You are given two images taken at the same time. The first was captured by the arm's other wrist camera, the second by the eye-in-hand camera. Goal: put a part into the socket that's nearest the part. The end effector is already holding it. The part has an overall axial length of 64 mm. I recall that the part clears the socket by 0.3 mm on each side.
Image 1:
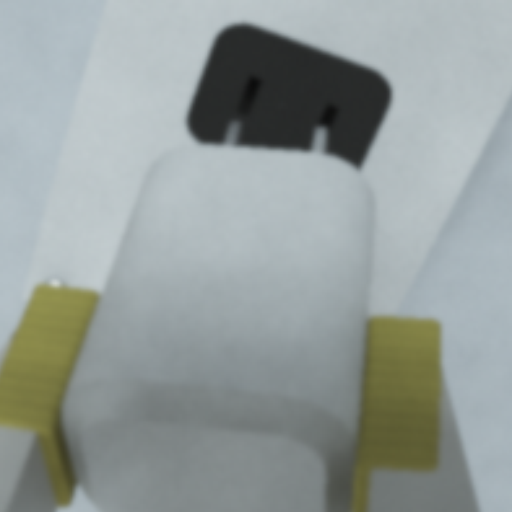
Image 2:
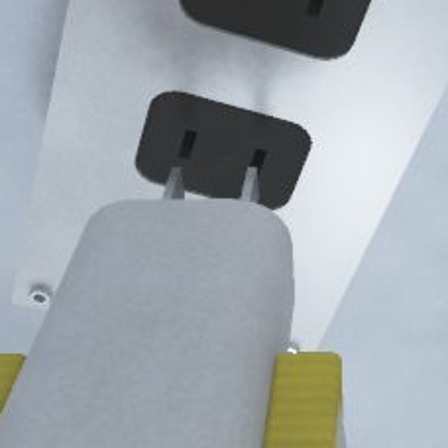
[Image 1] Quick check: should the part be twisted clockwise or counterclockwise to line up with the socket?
clockwise
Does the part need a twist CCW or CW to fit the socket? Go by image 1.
It needs a 19° twist CW.
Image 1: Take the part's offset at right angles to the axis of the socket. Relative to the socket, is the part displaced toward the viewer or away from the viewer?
Away from the viewer
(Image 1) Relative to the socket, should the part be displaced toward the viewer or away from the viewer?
Toward the viewer
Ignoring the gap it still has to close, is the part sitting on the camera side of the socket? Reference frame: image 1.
No
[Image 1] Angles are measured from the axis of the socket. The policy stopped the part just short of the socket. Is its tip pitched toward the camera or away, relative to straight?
Its tip is pitched toward the camera.
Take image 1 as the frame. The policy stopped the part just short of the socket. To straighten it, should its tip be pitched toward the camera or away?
Its tip should be pitched away from the camera.
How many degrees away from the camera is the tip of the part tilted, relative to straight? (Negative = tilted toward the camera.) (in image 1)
-7°
